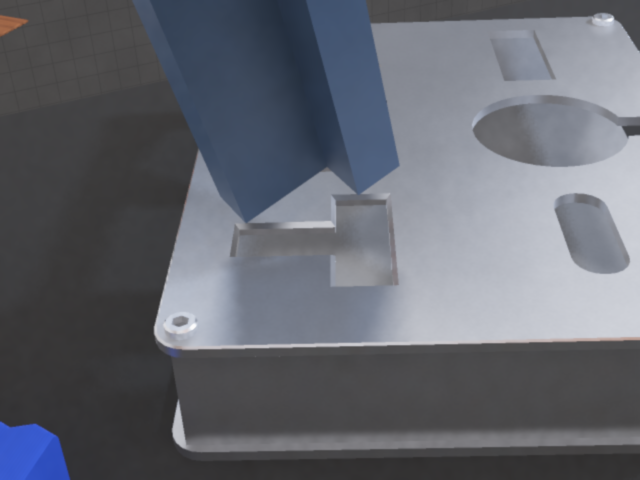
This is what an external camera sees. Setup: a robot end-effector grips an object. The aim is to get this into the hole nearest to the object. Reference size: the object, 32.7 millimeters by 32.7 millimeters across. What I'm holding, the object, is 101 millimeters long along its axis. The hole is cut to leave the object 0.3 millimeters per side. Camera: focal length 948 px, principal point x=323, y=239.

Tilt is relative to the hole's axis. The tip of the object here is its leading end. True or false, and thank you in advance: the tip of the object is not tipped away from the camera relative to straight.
False
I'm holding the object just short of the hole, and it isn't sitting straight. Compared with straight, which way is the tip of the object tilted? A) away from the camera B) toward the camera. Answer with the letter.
A
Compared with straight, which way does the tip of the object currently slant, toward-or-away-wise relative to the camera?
Away from the camera
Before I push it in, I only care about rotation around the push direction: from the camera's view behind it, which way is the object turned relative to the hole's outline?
Counterclockwise
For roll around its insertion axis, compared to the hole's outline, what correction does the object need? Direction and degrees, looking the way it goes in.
Clockwise 35°
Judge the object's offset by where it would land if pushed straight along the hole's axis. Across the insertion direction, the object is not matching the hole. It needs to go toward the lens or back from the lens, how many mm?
Toward the lens, 8.2 mm.
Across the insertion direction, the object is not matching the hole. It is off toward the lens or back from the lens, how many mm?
Back from the lens, 8.2 mm.
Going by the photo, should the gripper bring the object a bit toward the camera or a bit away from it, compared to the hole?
A bit toward the camera, 8.2 mm.
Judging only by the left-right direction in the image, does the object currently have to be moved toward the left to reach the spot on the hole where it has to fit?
No
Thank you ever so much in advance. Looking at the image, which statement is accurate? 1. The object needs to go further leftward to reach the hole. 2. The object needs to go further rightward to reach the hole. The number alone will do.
2
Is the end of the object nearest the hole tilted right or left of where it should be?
right
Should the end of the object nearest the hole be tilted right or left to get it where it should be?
left
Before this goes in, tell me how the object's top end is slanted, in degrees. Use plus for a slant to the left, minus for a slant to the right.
+10°
